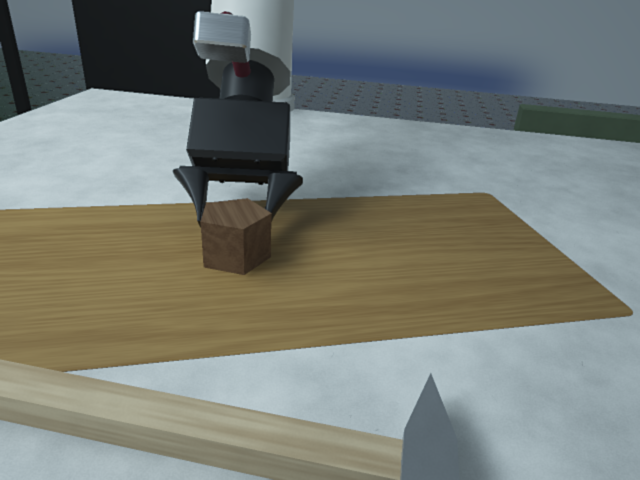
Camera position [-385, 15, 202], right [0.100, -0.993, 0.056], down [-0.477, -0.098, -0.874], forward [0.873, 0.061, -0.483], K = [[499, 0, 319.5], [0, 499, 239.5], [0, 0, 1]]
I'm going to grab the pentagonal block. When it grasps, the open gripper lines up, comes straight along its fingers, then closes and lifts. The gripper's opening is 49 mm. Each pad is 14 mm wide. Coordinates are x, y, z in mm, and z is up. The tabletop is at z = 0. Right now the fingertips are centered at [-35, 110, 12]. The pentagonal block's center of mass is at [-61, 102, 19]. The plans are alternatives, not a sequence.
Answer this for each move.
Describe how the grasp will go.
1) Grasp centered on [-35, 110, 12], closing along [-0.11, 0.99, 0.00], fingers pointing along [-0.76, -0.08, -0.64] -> It slips out as the fingers close.
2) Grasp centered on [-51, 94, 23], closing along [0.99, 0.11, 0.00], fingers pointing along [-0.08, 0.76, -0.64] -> A finger hits the pentagonal block on the way in.
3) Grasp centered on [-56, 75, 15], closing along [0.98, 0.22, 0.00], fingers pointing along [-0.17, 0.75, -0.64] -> A finger catches its edge, and pushes it aside.
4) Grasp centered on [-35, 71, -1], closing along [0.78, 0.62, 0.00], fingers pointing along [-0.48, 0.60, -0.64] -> A finger hits the table on the way in.
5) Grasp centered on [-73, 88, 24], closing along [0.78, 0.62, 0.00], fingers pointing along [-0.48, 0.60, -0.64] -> A finger hits the pentagonal block on the way in.
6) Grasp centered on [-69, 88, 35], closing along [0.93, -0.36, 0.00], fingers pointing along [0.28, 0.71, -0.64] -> It's held firmly, and lifts cleanly.
